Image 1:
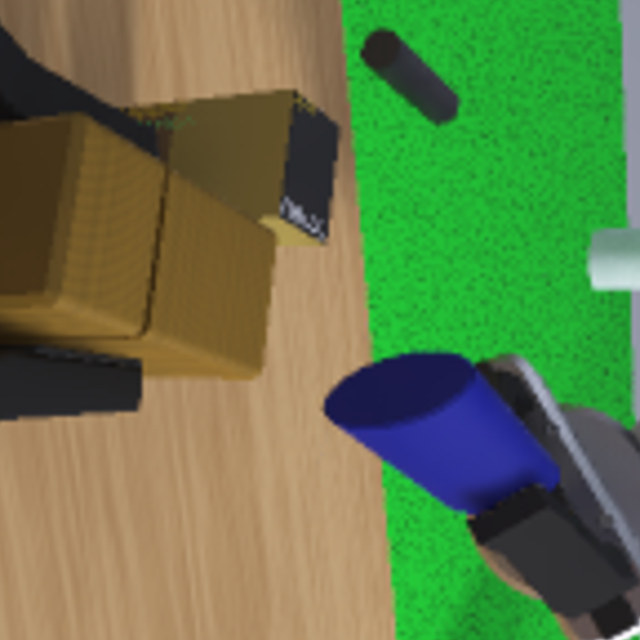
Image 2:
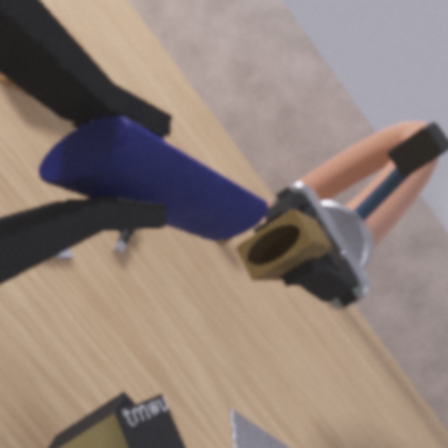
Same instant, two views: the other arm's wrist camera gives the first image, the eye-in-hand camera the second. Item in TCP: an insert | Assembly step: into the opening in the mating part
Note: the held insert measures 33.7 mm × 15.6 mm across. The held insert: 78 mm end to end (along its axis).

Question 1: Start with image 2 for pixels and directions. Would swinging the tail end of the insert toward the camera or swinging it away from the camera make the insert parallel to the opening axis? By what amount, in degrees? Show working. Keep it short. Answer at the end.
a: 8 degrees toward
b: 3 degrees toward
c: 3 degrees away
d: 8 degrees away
Tip at (233, 219)
50 mm back along its center line: (149, 181)
If it were straight, that would be at (162, 198)
The difference has a component of 17.8 px away from the camera
At about 2.67 px/mm, that's 17.8 / 2.67 = 6.7 mm
Its tail end leans asin(6.7 / 50) = 8° that way, so its tip points toward the camera
So: a

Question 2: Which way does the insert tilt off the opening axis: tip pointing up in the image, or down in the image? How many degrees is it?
5 degrees down

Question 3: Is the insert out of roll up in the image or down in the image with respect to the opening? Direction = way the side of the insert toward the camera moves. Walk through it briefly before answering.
Across its tip, its midline runs from (230, 203) to (235, 235)
Matched to the opening, that would run from (227, 205) to (239, 233)
So it's rolled about 15° down in the image
So: down

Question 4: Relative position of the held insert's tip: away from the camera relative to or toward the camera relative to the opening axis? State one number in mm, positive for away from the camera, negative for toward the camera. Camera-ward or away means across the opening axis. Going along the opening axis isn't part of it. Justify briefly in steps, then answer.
Image 2: tip at (233, 219), opening at (273, 245)
Image 1: tip at (396, 389), opening at (158, 307)
Let g be the gap along the axis, d the offset away from image 2's camera, and s the offset downward in image 2
s ≈ -6.7 mm
In image 2 it looks 17.8 mm out along the axis: 0.36 g + 0.93 d + 0.04 s = 17.8
In image 1 it looks 50.3 mm out along the axis: 0.65 g - 0.33 d - 0.68 s = 50.3
Solving: g = 67.1 mm, d = -6.5 mm
So: -6.5

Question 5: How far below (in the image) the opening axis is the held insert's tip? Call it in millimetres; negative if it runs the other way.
-6.7

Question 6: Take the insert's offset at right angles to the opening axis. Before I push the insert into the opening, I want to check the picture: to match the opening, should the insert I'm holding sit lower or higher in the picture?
lower

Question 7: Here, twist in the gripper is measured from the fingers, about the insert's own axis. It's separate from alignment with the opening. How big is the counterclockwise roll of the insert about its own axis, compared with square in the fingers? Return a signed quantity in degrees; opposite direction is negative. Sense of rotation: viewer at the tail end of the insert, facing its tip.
18
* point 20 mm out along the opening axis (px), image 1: (231, 336)
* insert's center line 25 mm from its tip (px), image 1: (435, 425)
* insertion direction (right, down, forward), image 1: [-0.45, -0.23, -0.86]
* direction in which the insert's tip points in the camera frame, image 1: [-0.40, -0.38, -0.84]
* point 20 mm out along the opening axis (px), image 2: (258, 241)
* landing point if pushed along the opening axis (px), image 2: (287, 235)
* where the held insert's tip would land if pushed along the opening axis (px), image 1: (209, 306)
